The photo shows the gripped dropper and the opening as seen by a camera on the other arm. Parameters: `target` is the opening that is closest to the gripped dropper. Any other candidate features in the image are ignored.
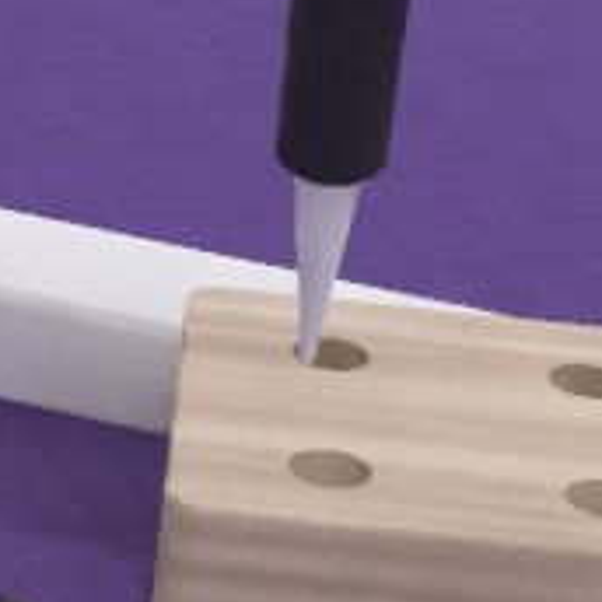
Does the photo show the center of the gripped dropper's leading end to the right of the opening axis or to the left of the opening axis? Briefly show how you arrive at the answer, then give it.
Tip at x=306, y=358, opening at x=329, y=468
Gap along the axis ≈ 10.6 mm
Pushed straight in, it lands at x=292, y=463
Its miss has a component of 37.3 px to the left
Scale that way ≈ 11.08 px/mm
Offset = 37.3 / 11.08 = 3.4 mm
So: Left

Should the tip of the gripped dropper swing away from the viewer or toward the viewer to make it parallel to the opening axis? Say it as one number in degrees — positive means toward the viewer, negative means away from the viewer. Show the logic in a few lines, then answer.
If it were straight, the gripped dropper would be seen about 65° from end-on
It's seen about 51° from end-on
Its rear end leans 65 - 51 = 14° toward the viewer, so its tip points away from the viewer
So: 14

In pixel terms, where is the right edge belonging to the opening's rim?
x=371, y=474

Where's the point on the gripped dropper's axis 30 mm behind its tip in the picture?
x=340, y=78

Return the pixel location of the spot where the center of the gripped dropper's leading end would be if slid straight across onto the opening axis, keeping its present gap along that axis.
x=344, y=363

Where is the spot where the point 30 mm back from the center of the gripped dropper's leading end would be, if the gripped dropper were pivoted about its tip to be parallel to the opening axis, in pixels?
x=348, y=40
